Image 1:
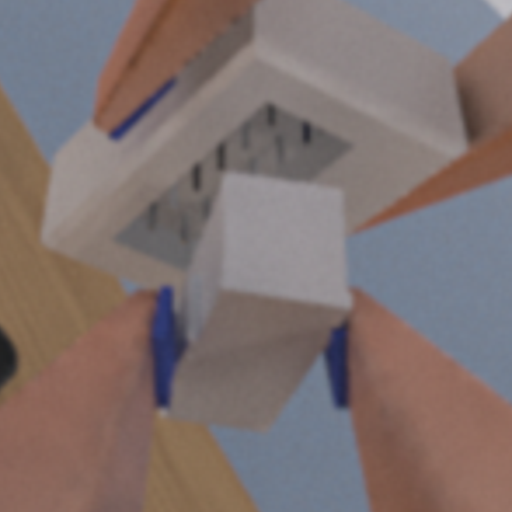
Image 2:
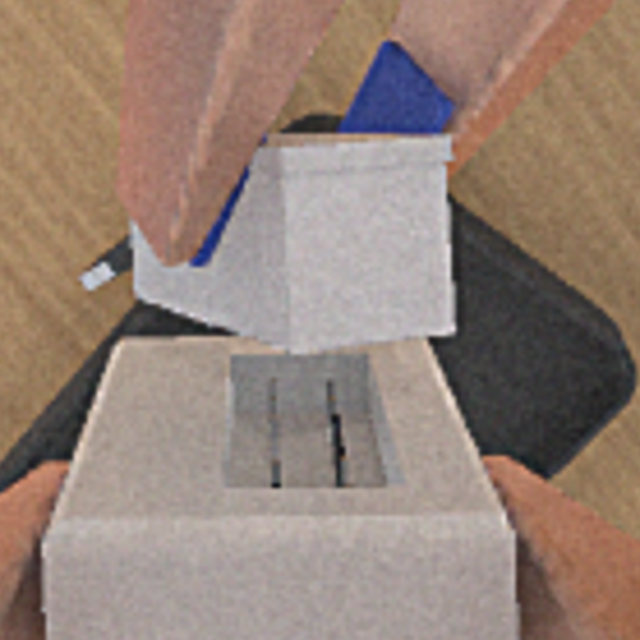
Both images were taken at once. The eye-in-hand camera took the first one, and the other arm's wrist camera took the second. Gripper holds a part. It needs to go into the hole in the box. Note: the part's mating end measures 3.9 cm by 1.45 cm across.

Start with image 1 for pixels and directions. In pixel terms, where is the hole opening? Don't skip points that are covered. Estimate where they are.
x=225, y=195
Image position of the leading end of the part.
x=249, y=253
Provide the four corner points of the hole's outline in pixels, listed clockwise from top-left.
x=110, y=240, x=266, y=101, x=355, y=145, x=190, y=274
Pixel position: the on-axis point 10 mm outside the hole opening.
x=224, y=255
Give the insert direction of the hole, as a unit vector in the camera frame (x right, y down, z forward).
[0.07, -0.68, 0.73]
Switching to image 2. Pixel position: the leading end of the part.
x=276, y=314
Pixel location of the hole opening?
x=305, y=411
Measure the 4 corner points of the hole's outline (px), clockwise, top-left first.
x=230, y=355, x=368, y=352, x=407, y=486, x=221, y=489
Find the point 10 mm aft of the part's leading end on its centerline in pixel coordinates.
x=269, y=206
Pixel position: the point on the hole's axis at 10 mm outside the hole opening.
x=303, y=306
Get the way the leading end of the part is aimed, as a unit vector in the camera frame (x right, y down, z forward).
[0.06, 1.00, 0.00]
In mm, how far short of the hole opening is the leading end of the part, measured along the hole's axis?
9.9 mm
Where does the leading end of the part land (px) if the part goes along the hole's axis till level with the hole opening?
x=278, y=418
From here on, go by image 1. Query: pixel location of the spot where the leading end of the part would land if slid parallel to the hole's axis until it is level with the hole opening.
x=248, y=195
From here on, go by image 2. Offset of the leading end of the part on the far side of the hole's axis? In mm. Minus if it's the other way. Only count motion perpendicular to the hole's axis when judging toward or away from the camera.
-2.3
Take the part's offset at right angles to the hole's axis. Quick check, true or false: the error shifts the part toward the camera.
True
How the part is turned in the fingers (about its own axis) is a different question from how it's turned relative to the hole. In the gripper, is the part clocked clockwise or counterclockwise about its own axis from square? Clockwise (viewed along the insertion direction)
clockwise
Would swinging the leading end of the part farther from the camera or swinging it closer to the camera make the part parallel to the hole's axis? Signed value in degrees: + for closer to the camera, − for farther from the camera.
-5
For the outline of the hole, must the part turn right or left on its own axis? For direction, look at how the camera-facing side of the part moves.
left
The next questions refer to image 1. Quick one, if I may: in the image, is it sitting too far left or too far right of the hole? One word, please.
right
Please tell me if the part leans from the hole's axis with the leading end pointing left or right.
right
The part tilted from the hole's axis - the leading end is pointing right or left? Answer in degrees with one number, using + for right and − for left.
+2
